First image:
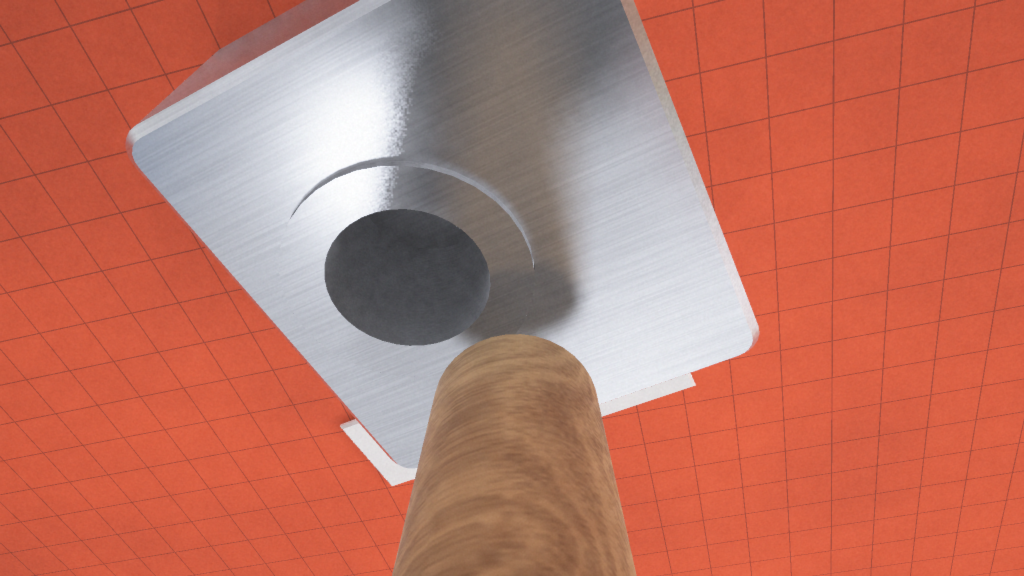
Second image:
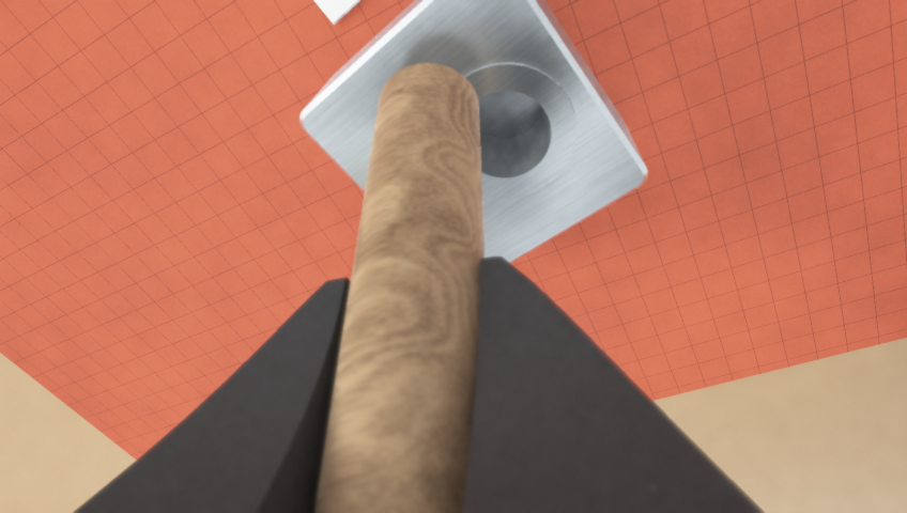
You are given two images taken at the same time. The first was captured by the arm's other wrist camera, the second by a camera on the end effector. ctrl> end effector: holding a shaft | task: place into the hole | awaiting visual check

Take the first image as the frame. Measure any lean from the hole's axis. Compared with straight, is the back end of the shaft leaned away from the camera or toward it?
Toward the camera
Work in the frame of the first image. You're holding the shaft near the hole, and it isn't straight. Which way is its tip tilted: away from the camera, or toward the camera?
away
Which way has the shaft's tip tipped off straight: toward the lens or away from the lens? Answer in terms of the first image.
Away from the lens, by 16°.
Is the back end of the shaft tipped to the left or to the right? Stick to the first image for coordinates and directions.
left
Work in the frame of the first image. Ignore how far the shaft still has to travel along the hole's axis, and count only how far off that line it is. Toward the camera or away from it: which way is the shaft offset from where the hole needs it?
Away
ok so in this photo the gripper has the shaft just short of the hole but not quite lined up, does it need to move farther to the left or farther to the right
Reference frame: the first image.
farther to the left
